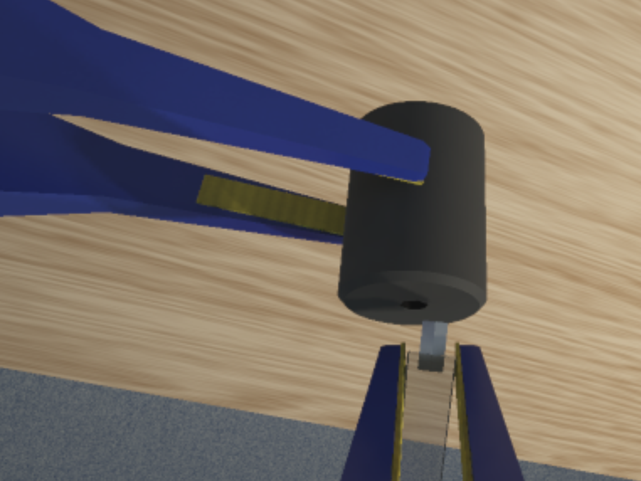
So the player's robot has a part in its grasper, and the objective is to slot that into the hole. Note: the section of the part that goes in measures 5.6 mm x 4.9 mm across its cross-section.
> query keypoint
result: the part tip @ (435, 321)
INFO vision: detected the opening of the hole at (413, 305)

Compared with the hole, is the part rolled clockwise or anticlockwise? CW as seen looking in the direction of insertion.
Anticlockwise

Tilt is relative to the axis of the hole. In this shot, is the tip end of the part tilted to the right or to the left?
It's tilted to the right.

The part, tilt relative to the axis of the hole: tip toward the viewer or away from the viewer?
Toward

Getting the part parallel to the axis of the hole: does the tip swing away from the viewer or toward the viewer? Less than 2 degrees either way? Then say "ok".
Away

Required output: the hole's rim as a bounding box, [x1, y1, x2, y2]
[400, 300, 427, 309]

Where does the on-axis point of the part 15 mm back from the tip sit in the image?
(426, 403)

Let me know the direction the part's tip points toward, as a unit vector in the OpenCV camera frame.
[0.11, -0.97, 0.23]

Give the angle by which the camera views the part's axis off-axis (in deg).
89

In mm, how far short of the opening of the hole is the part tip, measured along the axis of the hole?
4 mm

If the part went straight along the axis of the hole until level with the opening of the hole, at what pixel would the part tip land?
(436, 301)

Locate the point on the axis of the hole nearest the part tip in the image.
(413, 325)

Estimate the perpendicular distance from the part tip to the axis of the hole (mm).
5
